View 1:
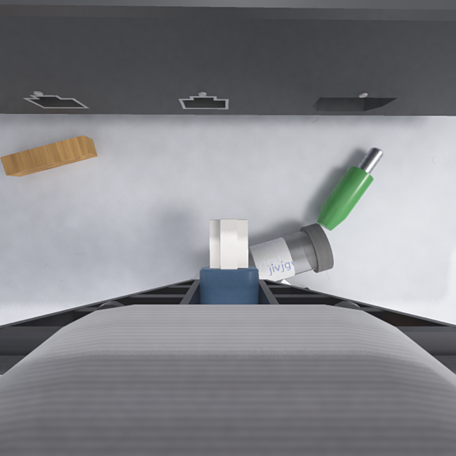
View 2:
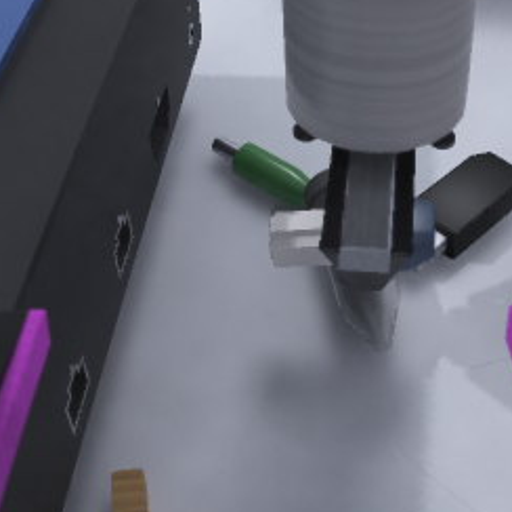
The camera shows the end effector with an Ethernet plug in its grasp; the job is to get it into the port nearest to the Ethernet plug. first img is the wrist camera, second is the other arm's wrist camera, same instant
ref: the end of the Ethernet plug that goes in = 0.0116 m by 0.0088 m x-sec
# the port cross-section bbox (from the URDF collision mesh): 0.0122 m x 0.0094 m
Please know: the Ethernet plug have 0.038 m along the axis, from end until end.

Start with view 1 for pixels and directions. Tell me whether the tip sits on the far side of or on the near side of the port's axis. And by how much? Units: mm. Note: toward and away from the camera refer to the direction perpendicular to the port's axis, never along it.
2 mm to the far side

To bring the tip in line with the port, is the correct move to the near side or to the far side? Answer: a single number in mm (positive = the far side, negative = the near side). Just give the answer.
-2
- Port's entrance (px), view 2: (123, 245)
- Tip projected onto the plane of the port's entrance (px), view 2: (131, 229)
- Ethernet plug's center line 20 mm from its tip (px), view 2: (358, 235)
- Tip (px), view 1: (228, 220)

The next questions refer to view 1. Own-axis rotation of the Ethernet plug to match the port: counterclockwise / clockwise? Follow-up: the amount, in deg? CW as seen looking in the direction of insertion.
1° clockwise
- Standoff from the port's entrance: 35 mm
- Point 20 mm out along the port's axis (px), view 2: (207, 251)

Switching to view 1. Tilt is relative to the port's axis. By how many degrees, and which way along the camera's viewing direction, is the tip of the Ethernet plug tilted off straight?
9° away from the camera

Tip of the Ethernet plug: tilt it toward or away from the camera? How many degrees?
Toward, 9°
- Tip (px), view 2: (274, 239)
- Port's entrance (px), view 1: (204, 104)
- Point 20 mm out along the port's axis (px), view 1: (205, 172)
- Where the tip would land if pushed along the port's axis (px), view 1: (228, 106)
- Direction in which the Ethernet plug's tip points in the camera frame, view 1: [-0.01, -1.00, 0.06]
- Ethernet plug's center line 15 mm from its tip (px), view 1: (229, 267)

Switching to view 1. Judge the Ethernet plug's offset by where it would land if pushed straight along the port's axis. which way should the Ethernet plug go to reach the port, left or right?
left

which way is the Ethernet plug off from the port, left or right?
right
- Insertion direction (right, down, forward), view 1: [0.00, -0.99, -0.11]
